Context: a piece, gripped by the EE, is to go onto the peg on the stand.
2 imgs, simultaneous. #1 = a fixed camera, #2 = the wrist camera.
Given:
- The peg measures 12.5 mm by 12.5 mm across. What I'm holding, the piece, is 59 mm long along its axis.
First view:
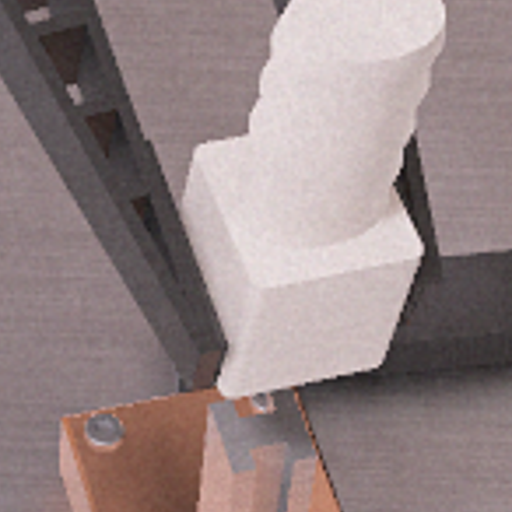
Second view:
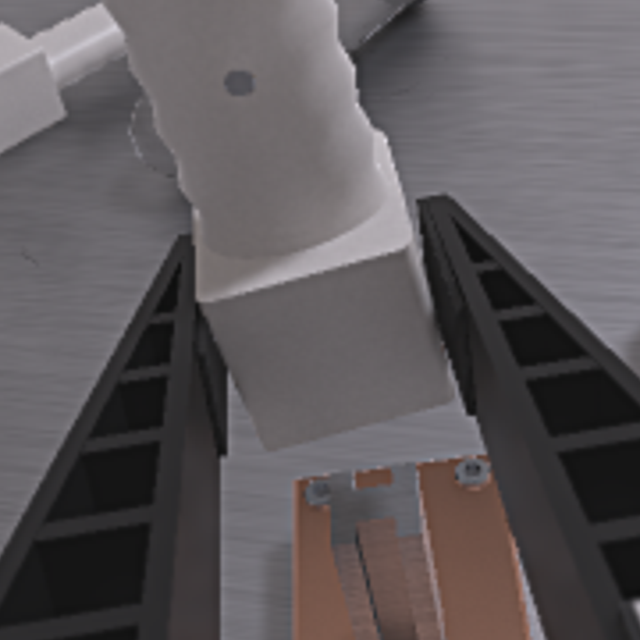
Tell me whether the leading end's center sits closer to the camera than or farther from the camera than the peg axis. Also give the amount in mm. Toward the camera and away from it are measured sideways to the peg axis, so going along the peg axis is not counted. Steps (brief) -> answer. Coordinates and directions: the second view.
The second view: leading end at (349, 361), peg at (374, 502)
The first view: leading end at (273, 313), peg at (262, 429)
Let g be the gap along the axis, d the offset away from the second view's camera, and s the offset to the right in the second view
s ≈ 0.8 mm
In the second view it looks 17.6 mm out along the axis: 0.62 g + 0.78 d = 17.6
In the first view it looks 15.7 mm out along the axis: 0.58 g - 0.71 d - 0.4 s = 15.7
Solving: g = 28.0 mm, d = 0.3 mm
Answer: 0.3 mm farther
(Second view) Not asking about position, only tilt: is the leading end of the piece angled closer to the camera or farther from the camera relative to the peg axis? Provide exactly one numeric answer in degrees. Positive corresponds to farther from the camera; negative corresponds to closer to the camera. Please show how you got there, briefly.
If it were straight, the piece would be seen about 45° from end-on
It's seen about 48° from end-on
Its tail end leans 48 - 45 = 3° farther from the camera, so its leading end points closer to the camera
Answer: -3
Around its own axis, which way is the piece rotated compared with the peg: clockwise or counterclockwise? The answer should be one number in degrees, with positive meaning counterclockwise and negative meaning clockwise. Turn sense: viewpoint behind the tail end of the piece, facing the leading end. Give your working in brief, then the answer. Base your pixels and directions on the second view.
Across its leading end, its midline runs from (257, 386) to (441, 335)
Matched to the peg, that would run from (257, 380) to (442, 341)
So it's rolled about 5° counterclockwise
Answer: 5
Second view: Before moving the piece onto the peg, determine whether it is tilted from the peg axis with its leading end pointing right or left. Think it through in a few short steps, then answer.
Leading end at (349, 361)
30 mm back along its center line: (281, 171)
If it were straight, that would be at (308, 172)
The difference has a component of 26.7 px left
At about 9.08 px/mm, that's 26.7 / 9.08 = 2.9 mm
Its tail end leans asin(2.9 / 30) = 6° that way, so its leading end points right
Answer: Right
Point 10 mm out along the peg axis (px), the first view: (268, 388)
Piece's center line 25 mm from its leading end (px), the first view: (309, 197)
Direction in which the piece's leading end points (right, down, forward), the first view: [-0.15, 0.49, 0.86]
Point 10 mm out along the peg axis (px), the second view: (363, 456)
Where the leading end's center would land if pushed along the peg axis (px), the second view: (379, 500)
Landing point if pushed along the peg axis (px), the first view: (258, 433)
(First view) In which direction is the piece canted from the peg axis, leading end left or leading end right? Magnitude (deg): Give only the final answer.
6° left
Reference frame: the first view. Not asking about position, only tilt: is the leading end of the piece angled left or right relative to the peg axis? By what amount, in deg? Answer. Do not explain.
6° left
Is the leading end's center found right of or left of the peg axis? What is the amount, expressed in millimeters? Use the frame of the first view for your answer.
0.6 mm left
